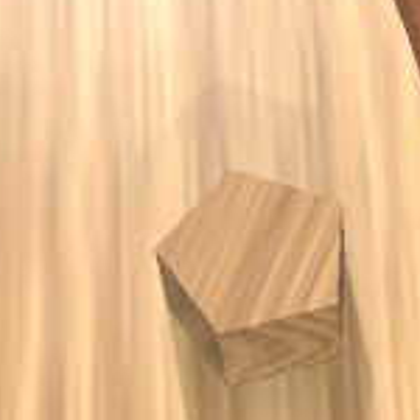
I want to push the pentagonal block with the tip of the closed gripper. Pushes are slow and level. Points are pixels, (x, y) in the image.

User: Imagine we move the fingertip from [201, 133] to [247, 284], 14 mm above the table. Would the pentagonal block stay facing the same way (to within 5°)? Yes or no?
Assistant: Yes
